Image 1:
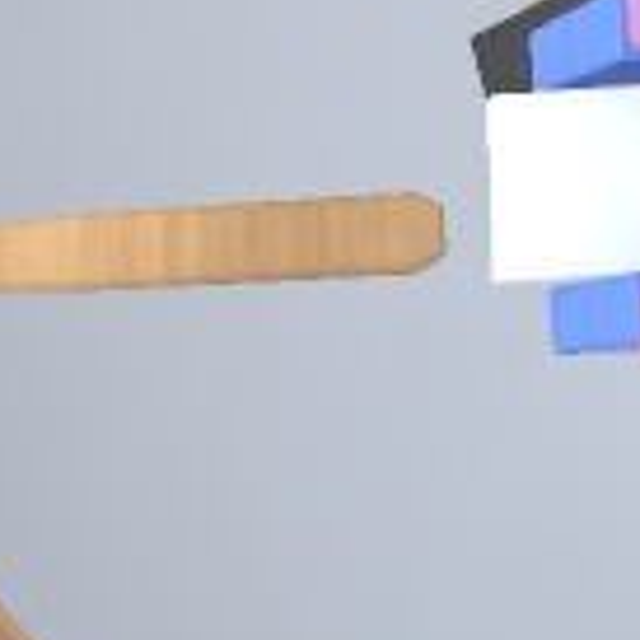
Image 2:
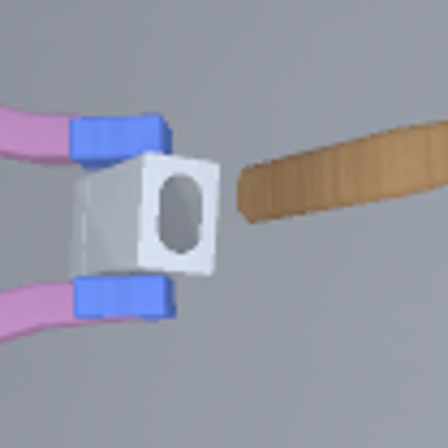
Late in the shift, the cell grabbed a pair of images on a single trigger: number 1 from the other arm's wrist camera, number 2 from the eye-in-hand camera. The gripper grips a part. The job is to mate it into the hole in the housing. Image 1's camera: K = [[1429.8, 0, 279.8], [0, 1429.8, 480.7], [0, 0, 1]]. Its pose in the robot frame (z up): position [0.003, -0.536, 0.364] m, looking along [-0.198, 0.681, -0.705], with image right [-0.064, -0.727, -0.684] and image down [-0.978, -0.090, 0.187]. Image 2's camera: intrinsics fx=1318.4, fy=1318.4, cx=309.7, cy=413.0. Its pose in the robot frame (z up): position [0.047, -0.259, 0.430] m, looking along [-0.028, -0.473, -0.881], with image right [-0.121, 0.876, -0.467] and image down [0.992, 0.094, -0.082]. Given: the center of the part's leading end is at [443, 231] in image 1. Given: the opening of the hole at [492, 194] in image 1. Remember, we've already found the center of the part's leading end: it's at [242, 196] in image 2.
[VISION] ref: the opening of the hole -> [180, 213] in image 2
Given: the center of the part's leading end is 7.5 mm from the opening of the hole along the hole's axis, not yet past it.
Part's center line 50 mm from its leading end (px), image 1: [118, 250]
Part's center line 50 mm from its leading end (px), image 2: [375, 168]
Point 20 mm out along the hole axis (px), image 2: [219, 203]
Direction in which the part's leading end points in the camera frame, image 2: [-0.52, -0.04, 0.85]
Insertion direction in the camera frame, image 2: [-0.47, -0.03, 0.88]
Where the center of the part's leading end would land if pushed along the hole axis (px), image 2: [228, 200]
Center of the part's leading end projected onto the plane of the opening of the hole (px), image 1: [495, 228]

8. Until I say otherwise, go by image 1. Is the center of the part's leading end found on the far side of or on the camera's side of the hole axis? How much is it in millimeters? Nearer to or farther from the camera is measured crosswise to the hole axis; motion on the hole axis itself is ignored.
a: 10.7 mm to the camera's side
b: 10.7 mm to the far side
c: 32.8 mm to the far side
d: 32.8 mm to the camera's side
b

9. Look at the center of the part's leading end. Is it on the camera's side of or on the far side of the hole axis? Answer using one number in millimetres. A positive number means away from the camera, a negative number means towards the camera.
10.7

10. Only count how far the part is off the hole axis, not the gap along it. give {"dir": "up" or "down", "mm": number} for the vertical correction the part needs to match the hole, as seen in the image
{"dir": "up", "mm": 4.7}

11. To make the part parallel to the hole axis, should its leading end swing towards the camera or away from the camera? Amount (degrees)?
Away, 3°

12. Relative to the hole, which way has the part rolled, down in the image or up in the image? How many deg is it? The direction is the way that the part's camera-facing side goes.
Up, 7°

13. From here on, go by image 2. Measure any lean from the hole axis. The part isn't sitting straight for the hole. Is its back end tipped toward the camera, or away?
Away

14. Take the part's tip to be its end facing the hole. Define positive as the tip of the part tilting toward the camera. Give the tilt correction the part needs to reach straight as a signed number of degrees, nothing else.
-3

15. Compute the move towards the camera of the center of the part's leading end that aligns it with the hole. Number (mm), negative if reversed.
11.7

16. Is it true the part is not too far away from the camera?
No
